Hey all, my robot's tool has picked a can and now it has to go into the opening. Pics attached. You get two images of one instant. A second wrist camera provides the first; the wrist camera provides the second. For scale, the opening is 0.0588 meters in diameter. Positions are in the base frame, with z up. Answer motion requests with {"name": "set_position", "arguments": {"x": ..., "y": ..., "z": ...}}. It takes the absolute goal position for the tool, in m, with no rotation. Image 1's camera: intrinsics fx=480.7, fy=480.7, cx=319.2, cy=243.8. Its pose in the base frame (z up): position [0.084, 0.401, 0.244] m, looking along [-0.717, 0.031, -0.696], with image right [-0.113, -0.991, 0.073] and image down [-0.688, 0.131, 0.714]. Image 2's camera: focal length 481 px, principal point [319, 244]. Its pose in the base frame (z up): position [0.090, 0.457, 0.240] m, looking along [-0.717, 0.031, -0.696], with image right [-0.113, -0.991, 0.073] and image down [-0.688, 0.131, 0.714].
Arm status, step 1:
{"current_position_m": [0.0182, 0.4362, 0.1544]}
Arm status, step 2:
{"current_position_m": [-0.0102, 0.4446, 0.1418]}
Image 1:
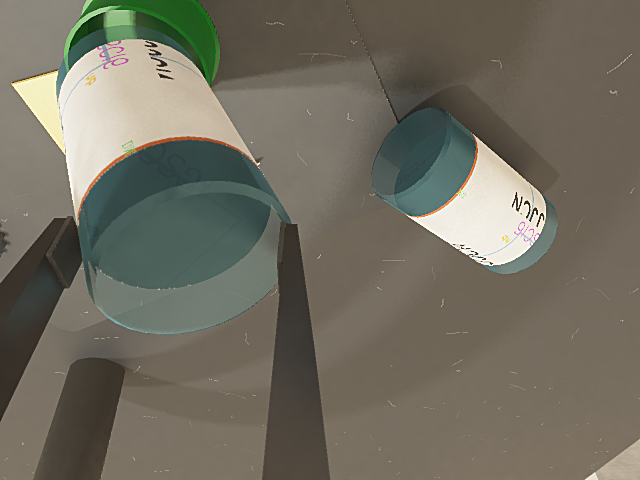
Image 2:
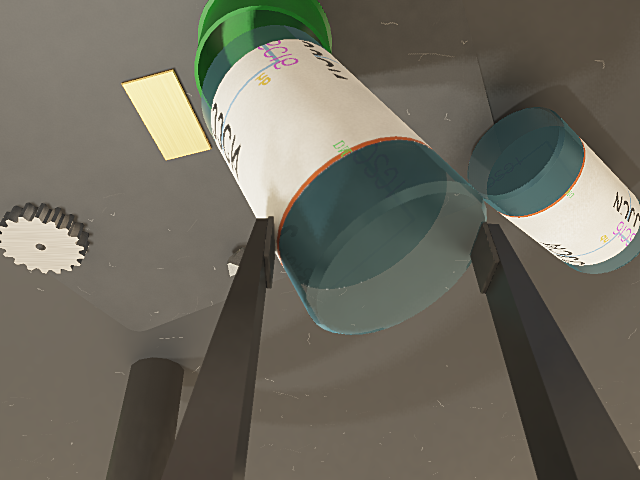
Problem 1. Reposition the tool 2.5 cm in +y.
{"name": "set_position", "arguments": {"x": -0.0102, "y": 0.4696, "z": 0.1418}}
